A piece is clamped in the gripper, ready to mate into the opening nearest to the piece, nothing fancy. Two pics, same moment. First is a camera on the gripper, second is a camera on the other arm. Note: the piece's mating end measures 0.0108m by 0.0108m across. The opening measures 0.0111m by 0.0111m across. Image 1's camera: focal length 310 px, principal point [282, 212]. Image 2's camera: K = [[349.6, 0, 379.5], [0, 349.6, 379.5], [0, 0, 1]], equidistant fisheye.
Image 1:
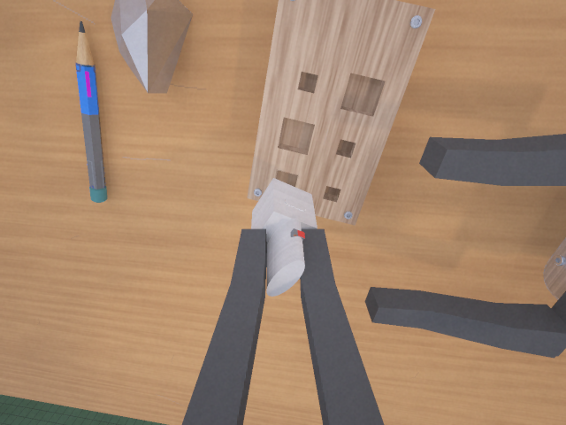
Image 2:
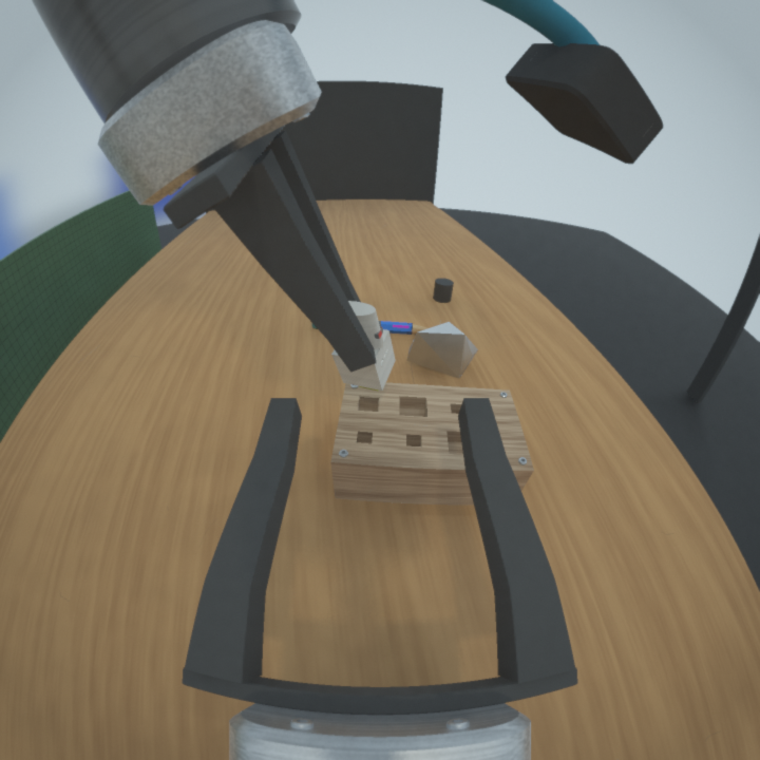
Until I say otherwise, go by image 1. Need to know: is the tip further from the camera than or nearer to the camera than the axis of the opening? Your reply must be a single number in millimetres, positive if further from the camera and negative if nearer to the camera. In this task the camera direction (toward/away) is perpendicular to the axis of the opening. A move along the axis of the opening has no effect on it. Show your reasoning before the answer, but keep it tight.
Image 1: tip at [281, 191], opening at [285, 182]
Image 2: tip at [372, 381], opening at [368, 403]
Let g be the gap along the axis, d the offset away from image 1's camera, and s the offset to the right in image 1
s ≈ -0.5 mm
In image 1 it looks 4.7 mm out along the axis: 0.41 g + 0.91 d = 4.7
In image 2 it looks 11.6 mm out along the axis: 0.72 g + 0.14 d - 0.68 s = 11.6
Solving: g = 16.0 mm, d = -2.1 mm
Answer: -2.1
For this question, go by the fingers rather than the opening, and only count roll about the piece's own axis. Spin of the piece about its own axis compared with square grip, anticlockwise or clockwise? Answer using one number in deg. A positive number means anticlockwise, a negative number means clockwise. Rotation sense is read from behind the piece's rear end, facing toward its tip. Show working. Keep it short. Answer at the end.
Across its tip, its midline runs from [271, 187] to [290, 195]
Square in the fingers, that would run from [270, 191] to [291, 191]
So it's rolled about 29° clockwise
Answer: -29
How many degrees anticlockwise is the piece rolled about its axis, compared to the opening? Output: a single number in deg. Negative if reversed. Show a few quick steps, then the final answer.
Across its tip, its midline runs from [271, 187] to [290, 195]
Matched to the opening, that would run from [270, 190] to [291, 192]
So it's rolled about 18° clockwise
Answer: -18
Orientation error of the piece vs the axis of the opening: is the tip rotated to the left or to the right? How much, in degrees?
14 degrees left
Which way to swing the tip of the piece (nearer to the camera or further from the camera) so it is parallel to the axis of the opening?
Further
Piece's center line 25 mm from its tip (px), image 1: [282, 227]
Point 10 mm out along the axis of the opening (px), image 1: [282, 190]
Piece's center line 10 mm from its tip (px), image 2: [369, 369]
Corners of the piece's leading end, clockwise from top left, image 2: [367, 372], [385, 375], [378, 391], [360, 387]
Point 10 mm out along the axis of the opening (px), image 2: [368, 390]
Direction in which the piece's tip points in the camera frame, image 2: [0.17, 0.60, 0.78]
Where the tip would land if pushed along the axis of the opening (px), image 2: [372, 403]
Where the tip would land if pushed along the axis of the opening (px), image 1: [285, 179]
